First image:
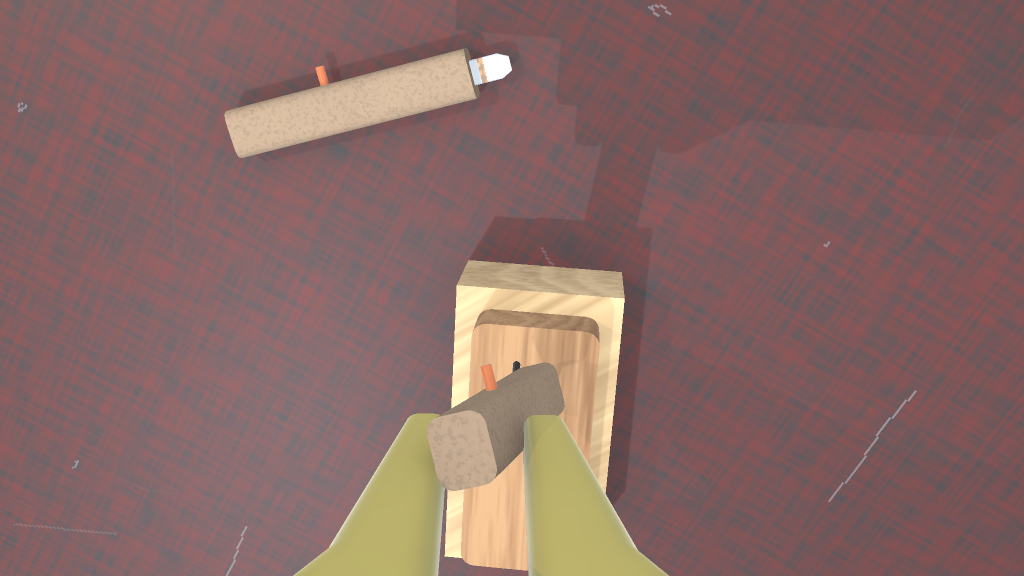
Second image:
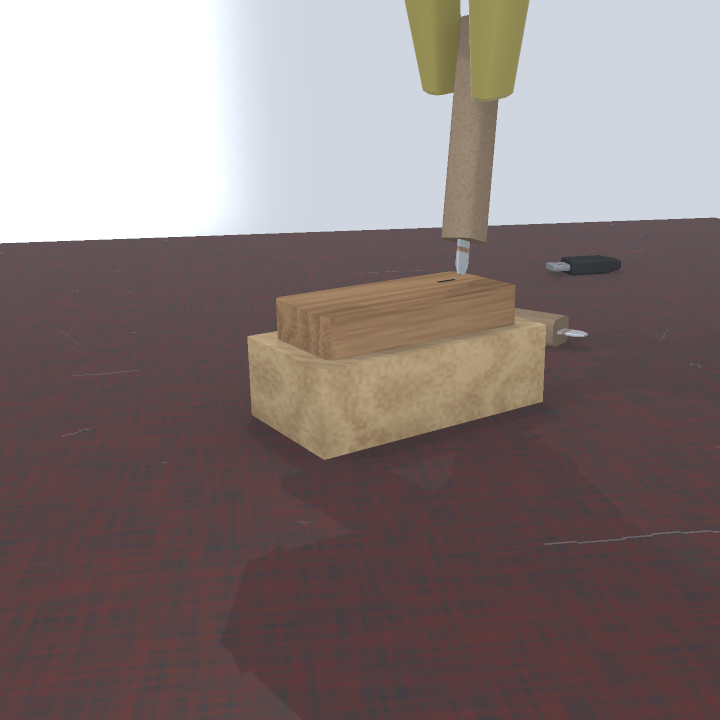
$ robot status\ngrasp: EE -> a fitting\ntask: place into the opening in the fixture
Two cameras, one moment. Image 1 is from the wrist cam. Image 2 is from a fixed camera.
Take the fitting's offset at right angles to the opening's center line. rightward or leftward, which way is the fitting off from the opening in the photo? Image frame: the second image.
rightward
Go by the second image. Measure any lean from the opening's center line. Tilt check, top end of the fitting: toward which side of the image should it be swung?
Left
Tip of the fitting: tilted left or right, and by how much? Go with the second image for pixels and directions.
Left by 4.1°
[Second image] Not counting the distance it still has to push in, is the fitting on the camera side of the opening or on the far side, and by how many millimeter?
On the camera side, 5.0 mm.
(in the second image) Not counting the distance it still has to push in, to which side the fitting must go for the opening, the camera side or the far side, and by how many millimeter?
To the far side, 5.0 mm.
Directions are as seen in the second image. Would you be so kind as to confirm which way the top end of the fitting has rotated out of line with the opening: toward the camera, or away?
Away
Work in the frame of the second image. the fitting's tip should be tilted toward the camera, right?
no
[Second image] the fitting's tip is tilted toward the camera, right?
yes
